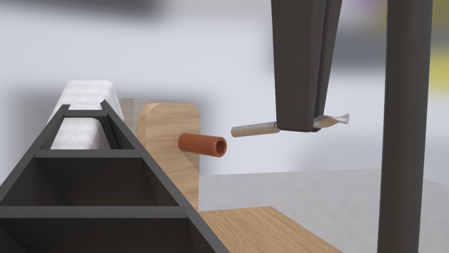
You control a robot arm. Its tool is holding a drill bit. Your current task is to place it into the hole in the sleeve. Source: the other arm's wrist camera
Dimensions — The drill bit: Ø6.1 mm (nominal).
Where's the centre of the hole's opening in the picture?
(220, 147)

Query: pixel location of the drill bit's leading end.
(233, 132)

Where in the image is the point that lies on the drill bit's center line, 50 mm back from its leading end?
(315, 122)

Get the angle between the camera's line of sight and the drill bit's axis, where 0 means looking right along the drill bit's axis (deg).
52°

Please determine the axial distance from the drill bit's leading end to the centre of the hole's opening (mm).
6.7 mm

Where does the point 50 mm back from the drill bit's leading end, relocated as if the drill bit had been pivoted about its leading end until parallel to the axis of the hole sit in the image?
(315, 140)

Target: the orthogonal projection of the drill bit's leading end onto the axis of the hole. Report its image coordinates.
(229, 148)

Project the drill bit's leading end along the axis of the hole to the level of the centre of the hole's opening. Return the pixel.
(224, 131)

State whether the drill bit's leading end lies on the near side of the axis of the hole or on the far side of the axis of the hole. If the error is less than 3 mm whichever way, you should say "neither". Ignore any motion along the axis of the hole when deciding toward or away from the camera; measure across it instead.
neither

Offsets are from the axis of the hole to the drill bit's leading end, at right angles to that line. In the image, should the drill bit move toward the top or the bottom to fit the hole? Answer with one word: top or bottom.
bottom

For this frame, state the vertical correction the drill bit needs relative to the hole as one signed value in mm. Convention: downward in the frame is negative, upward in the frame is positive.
-9.4 mm
